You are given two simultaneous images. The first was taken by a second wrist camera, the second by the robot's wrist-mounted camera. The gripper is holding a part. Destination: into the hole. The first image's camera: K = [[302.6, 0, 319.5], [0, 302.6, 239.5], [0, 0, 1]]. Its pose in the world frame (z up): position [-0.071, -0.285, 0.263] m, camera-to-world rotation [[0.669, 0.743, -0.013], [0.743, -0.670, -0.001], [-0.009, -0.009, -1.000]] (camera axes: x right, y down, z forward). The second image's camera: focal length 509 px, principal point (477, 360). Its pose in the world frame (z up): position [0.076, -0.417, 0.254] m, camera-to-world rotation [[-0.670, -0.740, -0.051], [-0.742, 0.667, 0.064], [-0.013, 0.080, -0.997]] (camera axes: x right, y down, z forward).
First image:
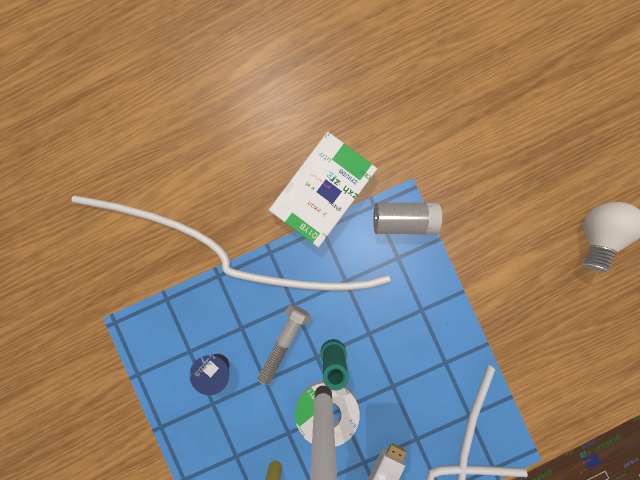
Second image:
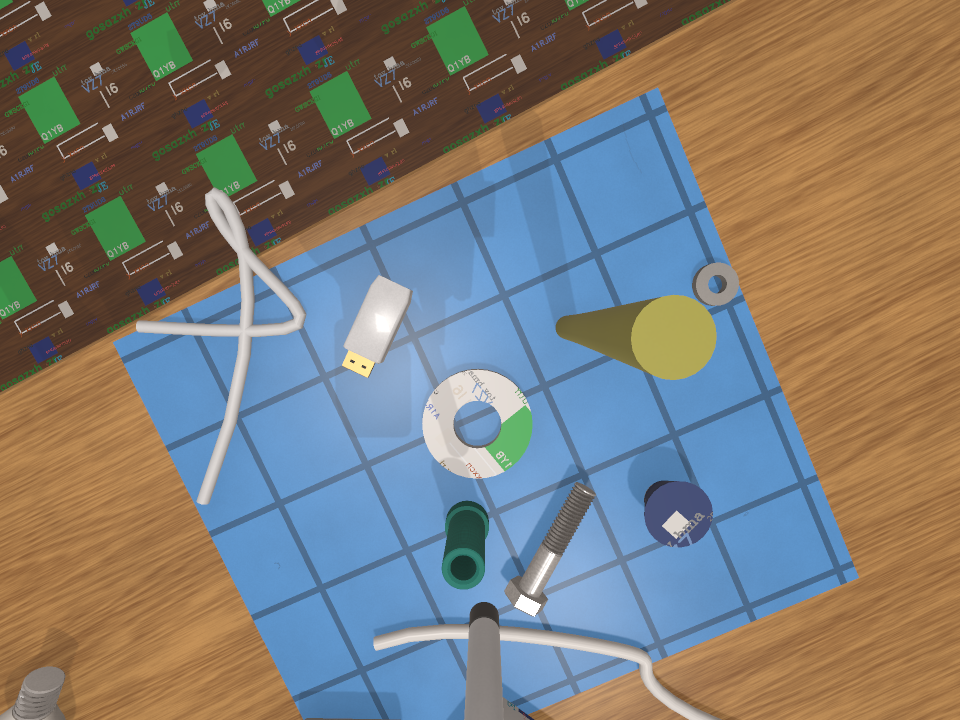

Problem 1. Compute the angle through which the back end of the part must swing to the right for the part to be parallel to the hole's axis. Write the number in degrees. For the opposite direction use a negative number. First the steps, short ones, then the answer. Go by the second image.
Leading end at (484, 614)
30 mm back along its center line: (484, 671)
If it were straight, that would be at (484, 671)
The difference has a component of 0.0 px to the left
At about 3.3 px/mm, that's 0.0 / 3.3 = 0.0 mm
Its back end leans asin(0.0 / 30) = 0° that way
Answer: 0
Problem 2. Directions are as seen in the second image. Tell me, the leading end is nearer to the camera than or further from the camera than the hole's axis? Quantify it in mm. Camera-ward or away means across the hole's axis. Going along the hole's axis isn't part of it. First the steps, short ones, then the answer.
The second image: leading end at (484, 614), hole at (463, 569)
The first image: leading end at (323, 393), hole at (335, 377)
Let g be the gap along the axis, d the offset away from the second image's camera, and s the offset to the right in the second image
s ≈ 8.9 mm
In the second image it looks 14.4 mm out along the axis: 0.45 g + 0.89 d - 0.04 s = 14.4
In the first image it looks 8.0 mm out along the axis: 0.41 g - 0.9 d - 0.13 s = 8.0
Solving: g = 27.8 mm, d = 2.5 mm
Answer: further, 2.5 mm
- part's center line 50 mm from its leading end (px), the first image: (323, 449)
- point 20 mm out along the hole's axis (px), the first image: (337, 391)
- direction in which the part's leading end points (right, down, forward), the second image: [0.01, -0.08, 1.00]
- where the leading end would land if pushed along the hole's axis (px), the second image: (484, 575)
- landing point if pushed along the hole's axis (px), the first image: (323, 373)
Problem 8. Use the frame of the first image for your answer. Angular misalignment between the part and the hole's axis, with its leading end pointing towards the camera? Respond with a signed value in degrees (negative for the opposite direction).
0
